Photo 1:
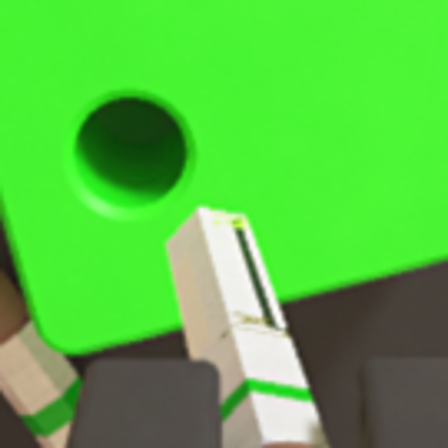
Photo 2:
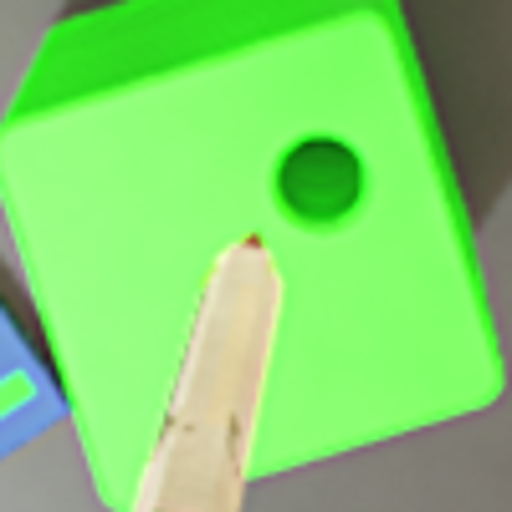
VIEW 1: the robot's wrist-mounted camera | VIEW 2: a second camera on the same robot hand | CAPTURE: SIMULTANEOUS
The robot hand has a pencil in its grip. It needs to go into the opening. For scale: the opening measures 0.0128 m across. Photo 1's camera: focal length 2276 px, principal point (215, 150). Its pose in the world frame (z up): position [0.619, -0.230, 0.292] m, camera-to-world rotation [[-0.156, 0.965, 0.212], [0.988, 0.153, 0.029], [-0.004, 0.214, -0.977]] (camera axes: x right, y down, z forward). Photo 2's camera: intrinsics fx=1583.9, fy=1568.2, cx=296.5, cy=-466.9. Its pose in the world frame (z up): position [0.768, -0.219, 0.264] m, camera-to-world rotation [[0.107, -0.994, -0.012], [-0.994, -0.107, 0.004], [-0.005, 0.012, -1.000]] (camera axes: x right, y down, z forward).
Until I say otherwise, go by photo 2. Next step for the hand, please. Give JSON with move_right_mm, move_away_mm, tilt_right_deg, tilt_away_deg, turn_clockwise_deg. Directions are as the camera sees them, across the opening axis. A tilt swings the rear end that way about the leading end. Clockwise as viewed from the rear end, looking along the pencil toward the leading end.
{"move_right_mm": 8.6, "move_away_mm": 1.8, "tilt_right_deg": 5, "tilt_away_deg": 0, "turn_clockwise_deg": 0}
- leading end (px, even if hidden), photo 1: (203, 219)
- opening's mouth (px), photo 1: (129, 155)
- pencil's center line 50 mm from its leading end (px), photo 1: (248, 374)
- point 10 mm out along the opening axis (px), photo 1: (125, 175)
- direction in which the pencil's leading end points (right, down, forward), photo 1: [-0.08, -0.22, 0.97]
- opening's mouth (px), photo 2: (321, 182)
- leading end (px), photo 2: (256, 232)
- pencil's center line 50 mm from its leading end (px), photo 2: (196, 466)
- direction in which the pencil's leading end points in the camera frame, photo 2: [0.09, -0.01, 1.00]
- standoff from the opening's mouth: 19.9 mm
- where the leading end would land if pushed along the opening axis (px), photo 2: (260, 168)
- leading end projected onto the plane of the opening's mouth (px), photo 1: (205, 176)
